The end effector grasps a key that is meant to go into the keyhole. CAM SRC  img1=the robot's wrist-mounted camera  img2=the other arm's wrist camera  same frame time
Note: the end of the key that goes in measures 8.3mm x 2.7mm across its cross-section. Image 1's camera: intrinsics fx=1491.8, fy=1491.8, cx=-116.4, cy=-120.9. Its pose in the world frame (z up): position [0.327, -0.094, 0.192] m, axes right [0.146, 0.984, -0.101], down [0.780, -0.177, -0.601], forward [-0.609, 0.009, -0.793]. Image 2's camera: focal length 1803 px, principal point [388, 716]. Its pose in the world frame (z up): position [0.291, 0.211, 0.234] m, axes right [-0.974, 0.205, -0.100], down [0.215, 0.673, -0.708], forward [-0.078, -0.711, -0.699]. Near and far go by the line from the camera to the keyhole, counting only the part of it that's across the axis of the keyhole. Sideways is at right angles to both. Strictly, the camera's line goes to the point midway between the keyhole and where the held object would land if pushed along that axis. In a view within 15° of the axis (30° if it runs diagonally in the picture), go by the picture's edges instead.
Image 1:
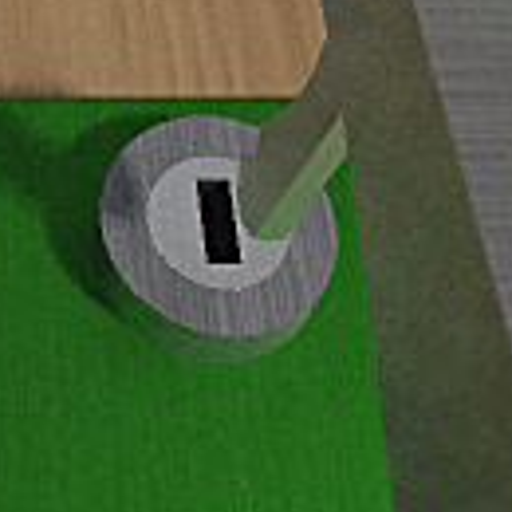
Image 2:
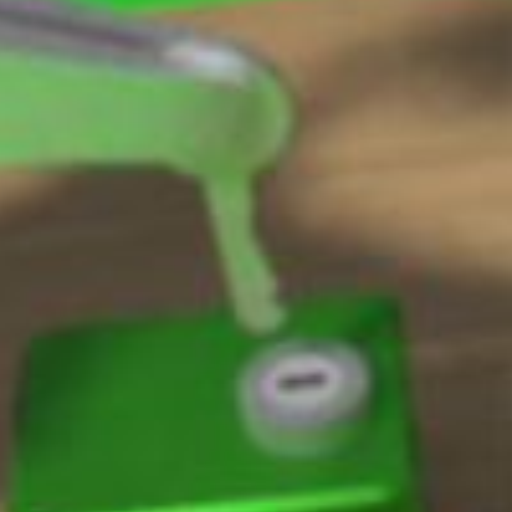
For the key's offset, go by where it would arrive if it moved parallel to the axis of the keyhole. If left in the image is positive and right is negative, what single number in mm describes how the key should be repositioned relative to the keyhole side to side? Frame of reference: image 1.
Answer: +2.4 mm

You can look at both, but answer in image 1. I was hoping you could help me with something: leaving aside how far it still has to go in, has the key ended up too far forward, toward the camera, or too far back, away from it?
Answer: forward

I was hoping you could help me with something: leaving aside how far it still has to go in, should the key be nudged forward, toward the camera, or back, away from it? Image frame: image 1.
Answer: back

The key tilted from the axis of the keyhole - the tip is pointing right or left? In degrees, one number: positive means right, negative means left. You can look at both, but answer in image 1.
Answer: -4

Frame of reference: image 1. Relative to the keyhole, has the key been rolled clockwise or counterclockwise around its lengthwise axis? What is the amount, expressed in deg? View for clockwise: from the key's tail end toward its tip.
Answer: 0°

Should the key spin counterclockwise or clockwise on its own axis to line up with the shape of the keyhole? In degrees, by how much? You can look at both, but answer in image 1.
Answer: 0°

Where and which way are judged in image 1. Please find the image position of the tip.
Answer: [252, 208]

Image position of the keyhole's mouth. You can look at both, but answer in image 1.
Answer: [218, 221]

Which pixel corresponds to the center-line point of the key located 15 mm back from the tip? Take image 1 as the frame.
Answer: [300, 137]

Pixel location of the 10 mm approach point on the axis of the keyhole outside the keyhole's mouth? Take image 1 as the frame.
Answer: [237, 176]

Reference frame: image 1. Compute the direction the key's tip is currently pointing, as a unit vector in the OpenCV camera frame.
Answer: [-0.07, 0.57, 0.82]

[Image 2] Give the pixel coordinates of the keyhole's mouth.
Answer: [302, 381]

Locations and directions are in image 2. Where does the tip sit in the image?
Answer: [265, 325]

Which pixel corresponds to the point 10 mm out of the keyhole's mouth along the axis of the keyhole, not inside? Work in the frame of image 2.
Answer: [295, 338]

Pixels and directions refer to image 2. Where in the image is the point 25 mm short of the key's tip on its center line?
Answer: [238, 211]

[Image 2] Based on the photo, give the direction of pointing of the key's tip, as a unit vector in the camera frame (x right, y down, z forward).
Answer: [0.12, 0.58, 0.81]

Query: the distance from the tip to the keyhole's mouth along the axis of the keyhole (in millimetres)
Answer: 13.5

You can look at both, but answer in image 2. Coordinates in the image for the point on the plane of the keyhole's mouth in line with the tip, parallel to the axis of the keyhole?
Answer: [276, 384]

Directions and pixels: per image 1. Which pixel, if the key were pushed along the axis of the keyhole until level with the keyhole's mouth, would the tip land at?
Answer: [224, 266]
